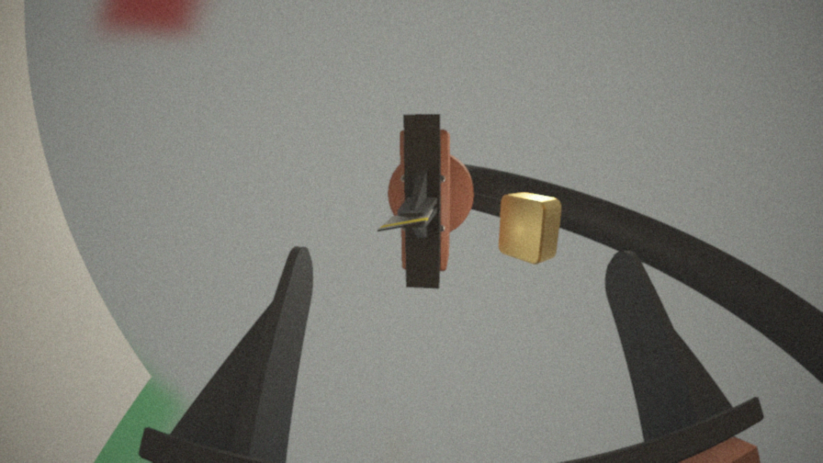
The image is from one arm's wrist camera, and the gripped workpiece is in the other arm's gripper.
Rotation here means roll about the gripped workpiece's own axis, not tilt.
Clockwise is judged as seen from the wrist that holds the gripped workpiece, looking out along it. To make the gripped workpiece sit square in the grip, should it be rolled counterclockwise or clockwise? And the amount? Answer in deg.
Counterclockwise, 12°
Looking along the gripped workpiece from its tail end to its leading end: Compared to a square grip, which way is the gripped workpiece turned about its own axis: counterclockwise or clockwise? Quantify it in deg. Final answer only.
Clockwise, 12°
